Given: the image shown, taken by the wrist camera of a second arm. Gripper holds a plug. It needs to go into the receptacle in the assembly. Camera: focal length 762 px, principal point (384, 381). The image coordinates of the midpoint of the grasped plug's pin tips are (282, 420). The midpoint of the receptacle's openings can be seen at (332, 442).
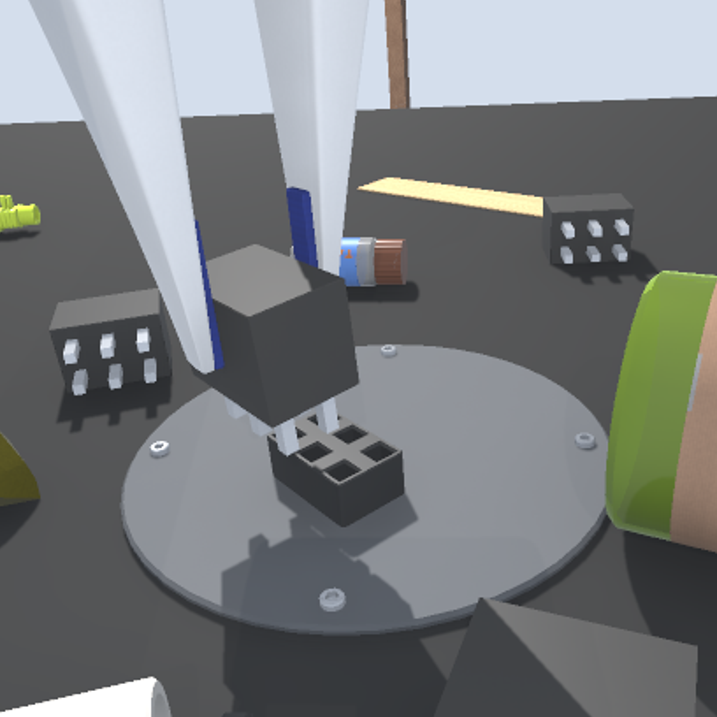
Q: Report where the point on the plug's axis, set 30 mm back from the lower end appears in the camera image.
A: (260, 314)
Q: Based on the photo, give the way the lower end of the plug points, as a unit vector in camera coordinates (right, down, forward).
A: [0.10, 0.86, 0.51]
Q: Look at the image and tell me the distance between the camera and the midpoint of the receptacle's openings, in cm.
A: 20.5 cm
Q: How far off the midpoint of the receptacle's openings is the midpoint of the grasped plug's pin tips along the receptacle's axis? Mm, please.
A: 11.2 mm
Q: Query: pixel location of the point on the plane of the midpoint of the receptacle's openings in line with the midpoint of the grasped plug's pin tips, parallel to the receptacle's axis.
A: (287, 457)
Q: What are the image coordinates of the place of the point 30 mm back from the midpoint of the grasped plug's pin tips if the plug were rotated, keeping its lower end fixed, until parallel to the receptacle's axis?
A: (266, 311)
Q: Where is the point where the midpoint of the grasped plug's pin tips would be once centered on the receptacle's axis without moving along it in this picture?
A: (328, 406)
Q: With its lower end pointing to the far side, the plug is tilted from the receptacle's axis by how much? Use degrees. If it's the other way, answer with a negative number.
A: 2
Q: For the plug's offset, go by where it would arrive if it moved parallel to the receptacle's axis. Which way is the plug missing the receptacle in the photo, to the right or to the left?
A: It's missing it to the left.
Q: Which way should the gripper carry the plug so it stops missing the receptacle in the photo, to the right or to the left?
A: It should carry it to the right.
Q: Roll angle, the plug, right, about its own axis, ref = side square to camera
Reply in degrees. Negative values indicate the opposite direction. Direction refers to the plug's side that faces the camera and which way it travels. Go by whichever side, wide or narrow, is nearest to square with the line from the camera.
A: 28
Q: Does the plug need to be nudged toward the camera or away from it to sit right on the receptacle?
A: Away from it
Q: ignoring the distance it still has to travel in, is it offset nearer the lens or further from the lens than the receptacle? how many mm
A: nearer the lens, 4.1 mm
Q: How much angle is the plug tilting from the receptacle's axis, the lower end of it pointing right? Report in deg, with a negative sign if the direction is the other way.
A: 3
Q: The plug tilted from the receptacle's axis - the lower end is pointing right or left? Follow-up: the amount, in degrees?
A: Right, 3°
